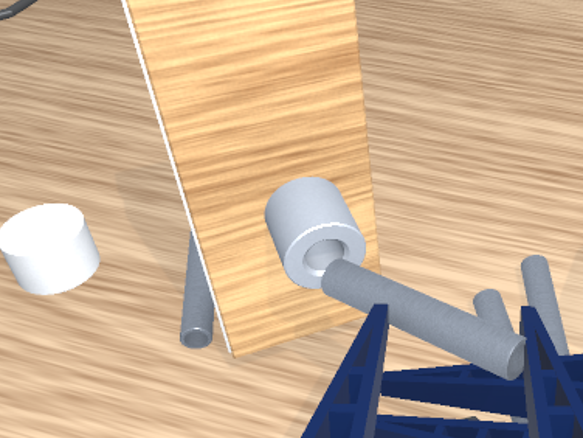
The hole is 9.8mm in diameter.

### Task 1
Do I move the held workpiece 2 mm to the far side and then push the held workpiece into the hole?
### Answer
No. That move goes the wrong way. Tilt the held workpiece's rear end 31° left, pivoting on its tip. Move the held workpiece 2 mm to the near side. Then slide it straight in.

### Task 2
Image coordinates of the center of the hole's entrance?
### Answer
x=326, y=257

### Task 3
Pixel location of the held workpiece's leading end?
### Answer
x=335, y=277

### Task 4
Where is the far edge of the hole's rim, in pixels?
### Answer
x=332, y=270

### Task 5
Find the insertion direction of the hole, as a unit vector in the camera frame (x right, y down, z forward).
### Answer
[-0.43, -0.60, 0.67]

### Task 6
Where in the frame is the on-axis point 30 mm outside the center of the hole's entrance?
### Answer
x=365, y=344

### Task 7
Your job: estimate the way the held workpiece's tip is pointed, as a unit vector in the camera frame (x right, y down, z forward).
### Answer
[-0.82, -0.29, 0.50]

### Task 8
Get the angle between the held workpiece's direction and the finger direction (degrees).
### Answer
53°

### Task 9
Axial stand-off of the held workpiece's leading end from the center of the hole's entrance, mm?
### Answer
5 mm

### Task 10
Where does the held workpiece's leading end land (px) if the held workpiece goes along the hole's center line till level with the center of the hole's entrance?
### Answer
x=329, y=263

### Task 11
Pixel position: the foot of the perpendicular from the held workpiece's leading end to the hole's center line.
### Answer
x=332, y=271

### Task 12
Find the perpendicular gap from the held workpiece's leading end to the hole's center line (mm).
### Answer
2 mm
